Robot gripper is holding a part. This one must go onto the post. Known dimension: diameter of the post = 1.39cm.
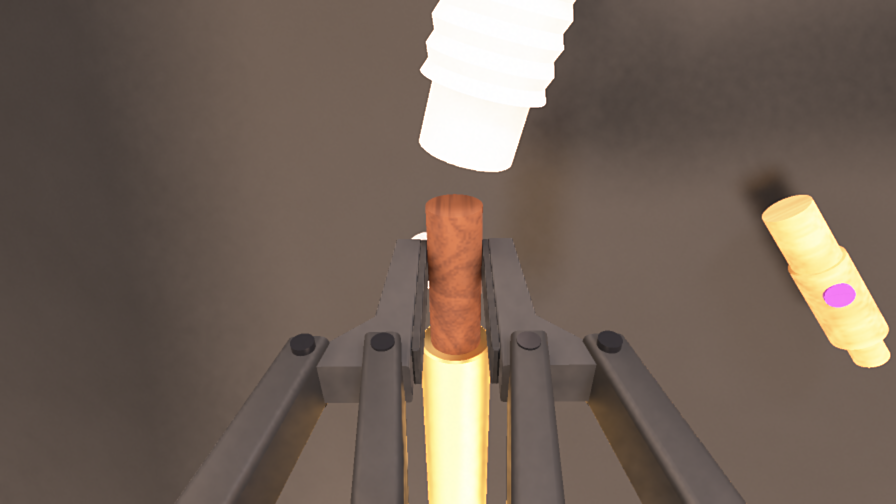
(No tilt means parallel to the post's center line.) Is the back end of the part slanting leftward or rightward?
It slants rightward.
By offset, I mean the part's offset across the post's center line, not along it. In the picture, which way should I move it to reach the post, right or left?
left
